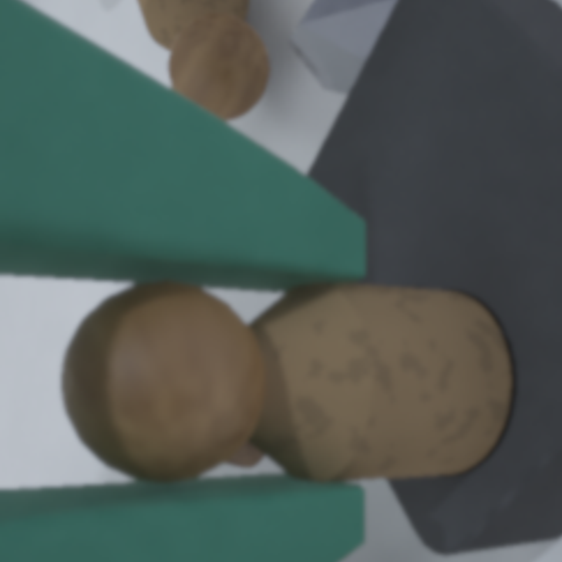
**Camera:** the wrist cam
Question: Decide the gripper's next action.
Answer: It's lined up and straight, so guide it straight in.
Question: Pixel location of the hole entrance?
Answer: (444, 382)
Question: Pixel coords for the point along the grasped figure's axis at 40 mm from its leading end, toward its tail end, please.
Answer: (134, 381)
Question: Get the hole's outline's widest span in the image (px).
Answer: 186 px
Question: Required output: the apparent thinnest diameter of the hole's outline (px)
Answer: 132 px
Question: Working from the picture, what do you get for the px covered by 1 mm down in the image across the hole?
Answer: 8.3
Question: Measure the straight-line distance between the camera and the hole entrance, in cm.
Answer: 10.6 cm
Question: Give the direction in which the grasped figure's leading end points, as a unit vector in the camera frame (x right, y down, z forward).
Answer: [0.84, 0.00, 0.55]
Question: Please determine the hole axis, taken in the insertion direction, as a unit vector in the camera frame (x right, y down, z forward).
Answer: [0.84, 0.00, 0.55]
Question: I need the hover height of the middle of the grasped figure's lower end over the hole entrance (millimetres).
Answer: 0.1 mm
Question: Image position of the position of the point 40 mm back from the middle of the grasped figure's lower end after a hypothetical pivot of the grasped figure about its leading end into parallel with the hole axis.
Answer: (134, 381)
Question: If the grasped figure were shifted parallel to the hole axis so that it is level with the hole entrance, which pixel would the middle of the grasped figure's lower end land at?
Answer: (444, 382)
